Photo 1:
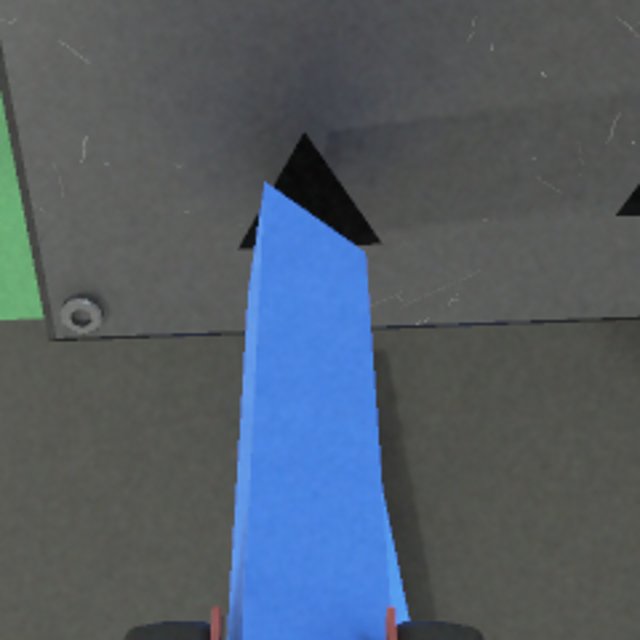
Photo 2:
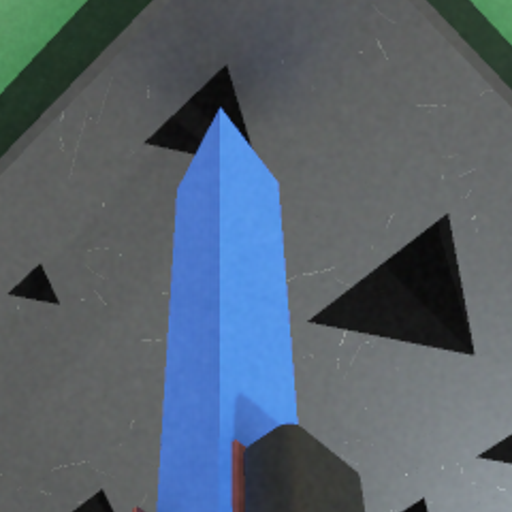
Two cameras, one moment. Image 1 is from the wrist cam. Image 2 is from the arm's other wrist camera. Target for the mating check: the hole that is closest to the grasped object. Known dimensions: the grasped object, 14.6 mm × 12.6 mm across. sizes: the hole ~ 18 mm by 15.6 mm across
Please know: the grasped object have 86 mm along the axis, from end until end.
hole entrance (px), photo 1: (308, 209)
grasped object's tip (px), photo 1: (292, 243)
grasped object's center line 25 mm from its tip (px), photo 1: (291, 371)
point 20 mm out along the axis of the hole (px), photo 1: (308, 299)
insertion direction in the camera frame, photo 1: [0.00, -0.60, 0.80]
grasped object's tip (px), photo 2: (225, 160)
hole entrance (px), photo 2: (209, 126)
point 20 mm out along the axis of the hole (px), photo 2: (208, 196)
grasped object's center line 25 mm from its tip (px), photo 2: (225, 262)
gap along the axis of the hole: 11 mm
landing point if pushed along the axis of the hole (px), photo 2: (224, 125)
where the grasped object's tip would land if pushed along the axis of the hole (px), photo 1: (293, 198)
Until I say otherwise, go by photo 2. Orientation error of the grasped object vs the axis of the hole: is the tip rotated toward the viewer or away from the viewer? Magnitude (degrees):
0°
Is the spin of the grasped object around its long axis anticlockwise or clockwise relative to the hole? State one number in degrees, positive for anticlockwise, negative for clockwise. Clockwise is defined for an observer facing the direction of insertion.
19
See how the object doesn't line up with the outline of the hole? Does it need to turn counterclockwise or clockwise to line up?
clockwise
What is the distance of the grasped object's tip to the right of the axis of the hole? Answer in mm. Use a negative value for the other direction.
2
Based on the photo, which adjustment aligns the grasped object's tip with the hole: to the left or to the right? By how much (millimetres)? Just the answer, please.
2 mm left
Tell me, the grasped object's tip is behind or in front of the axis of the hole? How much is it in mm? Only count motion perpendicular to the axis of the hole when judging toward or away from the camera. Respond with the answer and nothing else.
0 mm
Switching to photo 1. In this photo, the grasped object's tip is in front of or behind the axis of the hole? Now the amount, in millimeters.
1 mm in front
